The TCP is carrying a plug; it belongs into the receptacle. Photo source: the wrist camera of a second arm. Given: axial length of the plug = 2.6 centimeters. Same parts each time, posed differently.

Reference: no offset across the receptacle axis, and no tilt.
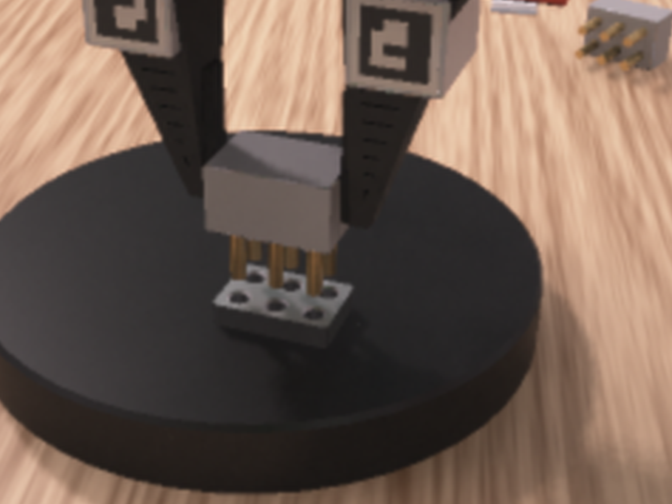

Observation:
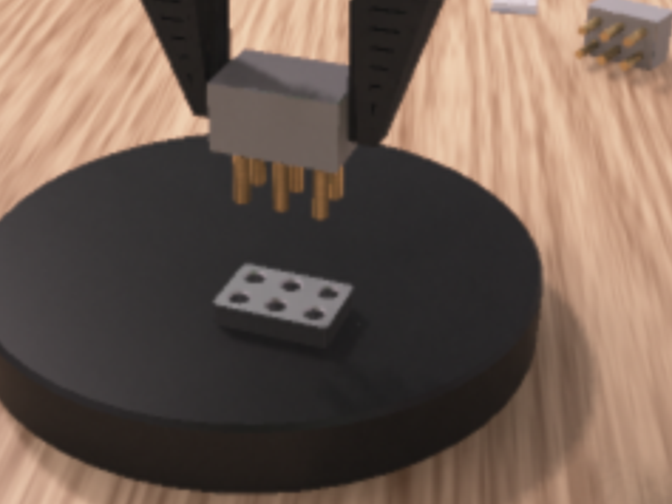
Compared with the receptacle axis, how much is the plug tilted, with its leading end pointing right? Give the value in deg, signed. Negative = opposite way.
-0.3
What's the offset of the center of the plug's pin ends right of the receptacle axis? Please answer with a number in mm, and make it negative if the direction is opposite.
1.1
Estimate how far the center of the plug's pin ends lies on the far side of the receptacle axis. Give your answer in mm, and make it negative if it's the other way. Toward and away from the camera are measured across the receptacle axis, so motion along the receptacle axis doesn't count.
3.0
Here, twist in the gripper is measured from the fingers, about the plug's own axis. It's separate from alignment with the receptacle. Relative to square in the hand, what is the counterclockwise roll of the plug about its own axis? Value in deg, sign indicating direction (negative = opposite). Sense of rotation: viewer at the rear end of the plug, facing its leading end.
2.7
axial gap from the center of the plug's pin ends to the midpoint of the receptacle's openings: 20.4 mm

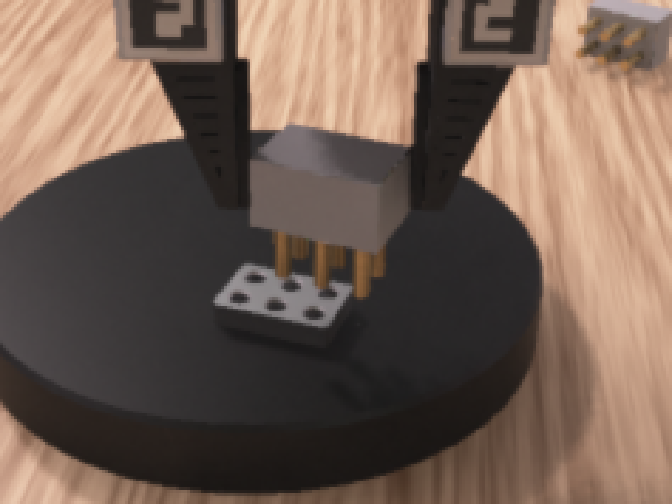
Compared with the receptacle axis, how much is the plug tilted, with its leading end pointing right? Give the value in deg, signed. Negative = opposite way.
0.0
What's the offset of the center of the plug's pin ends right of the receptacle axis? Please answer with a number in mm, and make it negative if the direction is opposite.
9.0
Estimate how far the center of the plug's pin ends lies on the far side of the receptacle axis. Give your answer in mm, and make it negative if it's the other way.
-7.6
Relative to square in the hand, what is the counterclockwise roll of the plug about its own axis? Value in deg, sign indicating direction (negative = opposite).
-23.2
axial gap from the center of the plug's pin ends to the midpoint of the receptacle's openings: 9.7 mm

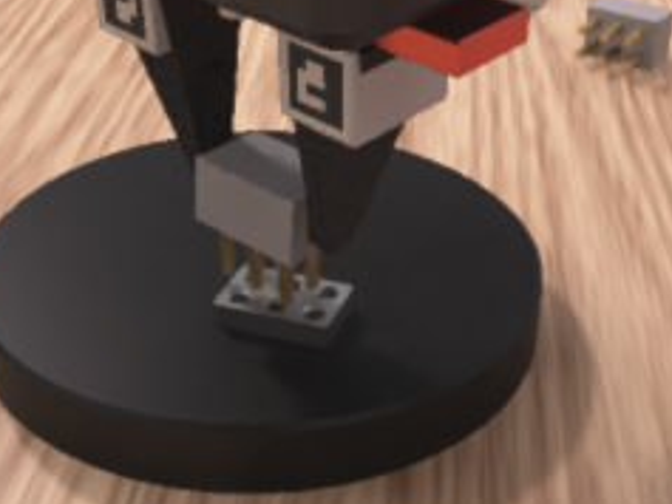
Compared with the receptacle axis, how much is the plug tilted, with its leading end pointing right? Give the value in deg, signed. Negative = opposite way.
-2.6
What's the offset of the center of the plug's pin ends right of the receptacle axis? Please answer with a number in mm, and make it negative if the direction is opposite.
-2.9
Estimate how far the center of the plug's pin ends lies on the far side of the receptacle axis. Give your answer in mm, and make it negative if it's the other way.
3.1
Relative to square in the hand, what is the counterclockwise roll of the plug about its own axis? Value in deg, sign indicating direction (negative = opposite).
3.9
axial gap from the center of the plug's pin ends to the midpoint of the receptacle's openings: 2.1 mm

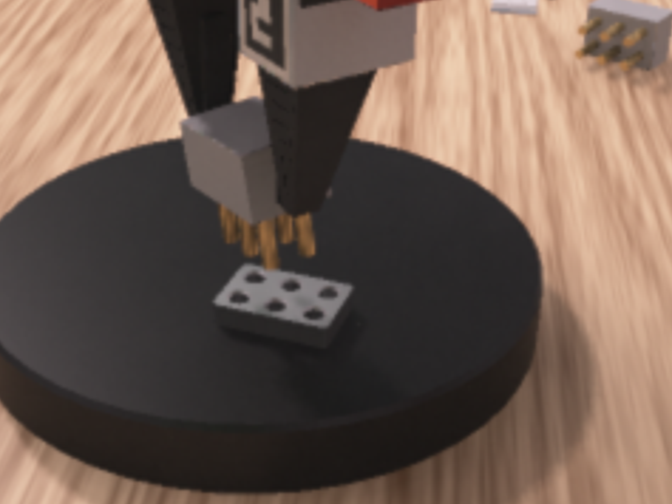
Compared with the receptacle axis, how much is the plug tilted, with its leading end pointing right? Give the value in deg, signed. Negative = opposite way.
7.6
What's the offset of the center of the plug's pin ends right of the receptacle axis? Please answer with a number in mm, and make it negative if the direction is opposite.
-2.8
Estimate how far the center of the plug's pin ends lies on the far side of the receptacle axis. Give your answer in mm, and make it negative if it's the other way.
0.2
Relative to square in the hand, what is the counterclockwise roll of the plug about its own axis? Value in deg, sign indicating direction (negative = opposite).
0.3
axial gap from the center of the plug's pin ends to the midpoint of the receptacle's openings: 11.3 mm
